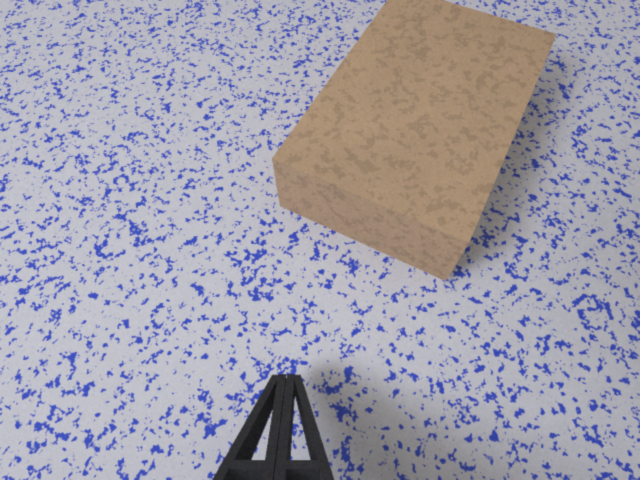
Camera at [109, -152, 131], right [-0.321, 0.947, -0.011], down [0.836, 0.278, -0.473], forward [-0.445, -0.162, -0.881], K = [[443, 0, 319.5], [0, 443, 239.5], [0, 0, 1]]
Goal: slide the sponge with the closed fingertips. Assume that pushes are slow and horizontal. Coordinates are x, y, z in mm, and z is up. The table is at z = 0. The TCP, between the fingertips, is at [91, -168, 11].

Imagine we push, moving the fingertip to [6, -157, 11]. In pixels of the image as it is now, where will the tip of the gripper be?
[404, 151]

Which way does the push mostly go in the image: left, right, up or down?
up

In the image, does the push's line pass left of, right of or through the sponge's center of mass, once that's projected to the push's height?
Through it

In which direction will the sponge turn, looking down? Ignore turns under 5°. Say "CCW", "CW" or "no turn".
no turn

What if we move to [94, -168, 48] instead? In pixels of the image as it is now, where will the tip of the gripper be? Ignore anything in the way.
[266, 358]

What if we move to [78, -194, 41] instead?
[190, 261]
